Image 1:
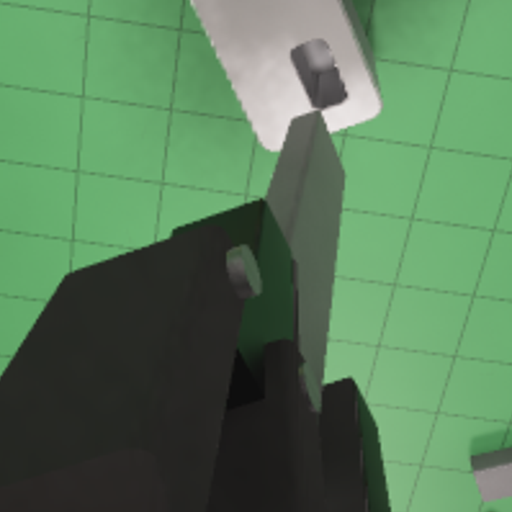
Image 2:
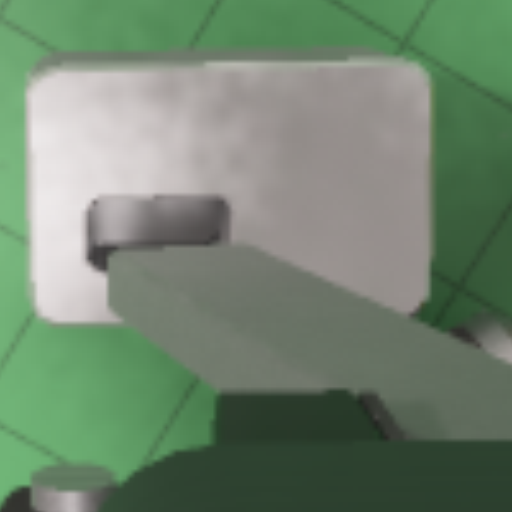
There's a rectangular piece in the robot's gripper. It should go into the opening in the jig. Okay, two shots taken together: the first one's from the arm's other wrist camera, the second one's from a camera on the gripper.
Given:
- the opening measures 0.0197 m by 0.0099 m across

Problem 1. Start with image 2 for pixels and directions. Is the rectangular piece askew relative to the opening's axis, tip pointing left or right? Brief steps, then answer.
Tip at (180, 277)
50 mm back along its center line: (352, 377)
If it were straight, that would be at (227, 393)
The difference has a component of 126.7 px right
At about 11.8 px/mm, that's 126.7 / 11.8 = 10.7 mm
Its back end leans asin(10.7 / 50) = 12° that way, so its tip points left
=> Left
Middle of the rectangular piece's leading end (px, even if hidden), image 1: (318, 148)
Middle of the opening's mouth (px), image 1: (319, 75)
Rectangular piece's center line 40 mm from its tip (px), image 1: (301, 226)
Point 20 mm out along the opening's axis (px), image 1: (321, 113)
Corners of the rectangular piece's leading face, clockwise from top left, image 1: (291, 119), (318, 110), (344, 176), (317, 184)
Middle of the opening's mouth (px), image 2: (159, 235)
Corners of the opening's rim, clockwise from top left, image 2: (86, 200), (232, 197), (232, 270), (87, 272)
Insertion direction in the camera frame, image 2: [0.00, -0.18, 0.98]
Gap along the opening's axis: 35.2 mm
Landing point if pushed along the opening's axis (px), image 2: (159, 226)
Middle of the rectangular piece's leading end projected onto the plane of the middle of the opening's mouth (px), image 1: (315, 77)
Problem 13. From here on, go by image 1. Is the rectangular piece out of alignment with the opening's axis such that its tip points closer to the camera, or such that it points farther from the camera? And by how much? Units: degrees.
Farther, 11°
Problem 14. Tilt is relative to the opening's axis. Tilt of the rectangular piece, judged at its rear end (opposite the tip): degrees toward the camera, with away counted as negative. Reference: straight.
11°
